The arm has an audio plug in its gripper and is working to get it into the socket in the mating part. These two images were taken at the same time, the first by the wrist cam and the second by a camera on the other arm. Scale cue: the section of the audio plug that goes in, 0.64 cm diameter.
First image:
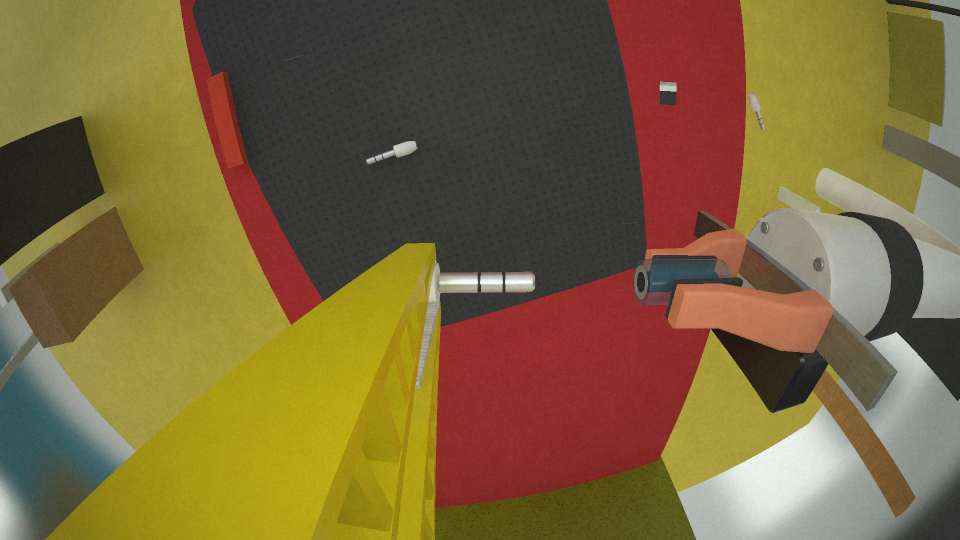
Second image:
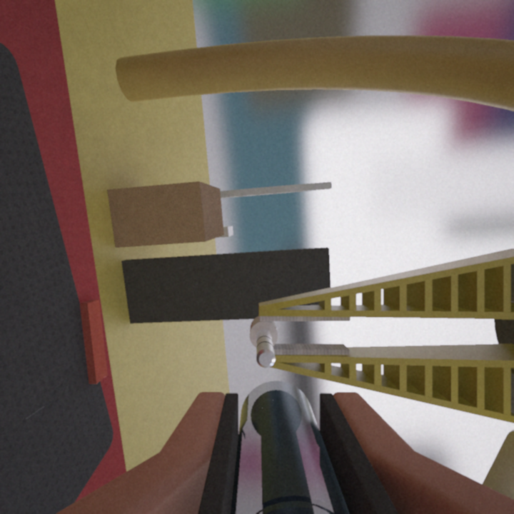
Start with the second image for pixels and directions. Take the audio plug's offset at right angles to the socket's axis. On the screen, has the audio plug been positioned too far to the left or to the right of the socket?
It has been positioned too far to the left.

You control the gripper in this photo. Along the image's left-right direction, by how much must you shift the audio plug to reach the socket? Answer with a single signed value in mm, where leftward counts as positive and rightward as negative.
-1 mm

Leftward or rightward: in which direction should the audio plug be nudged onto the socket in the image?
Rightward
